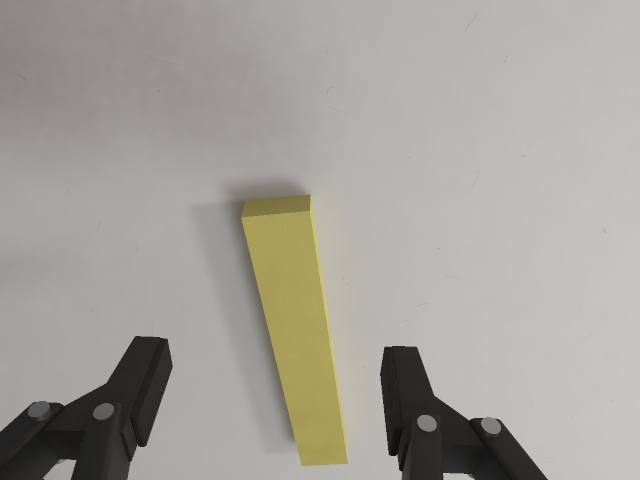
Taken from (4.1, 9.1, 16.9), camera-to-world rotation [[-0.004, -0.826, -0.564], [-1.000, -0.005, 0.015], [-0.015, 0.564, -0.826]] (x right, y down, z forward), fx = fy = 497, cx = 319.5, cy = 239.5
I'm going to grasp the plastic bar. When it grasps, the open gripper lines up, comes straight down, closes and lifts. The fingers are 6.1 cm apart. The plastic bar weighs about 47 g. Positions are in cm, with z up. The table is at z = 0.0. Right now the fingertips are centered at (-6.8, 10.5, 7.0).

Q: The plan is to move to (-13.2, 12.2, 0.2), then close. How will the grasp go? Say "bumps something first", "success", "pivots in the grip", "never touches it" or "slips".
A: bumps something first

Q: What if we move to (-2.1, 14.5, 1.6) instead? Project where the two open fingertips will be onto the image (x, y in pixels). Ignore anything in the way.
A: (68, 127) and (255, 135)

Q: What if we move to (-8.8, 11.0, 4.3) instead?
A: (187, 335) and (357, 342)
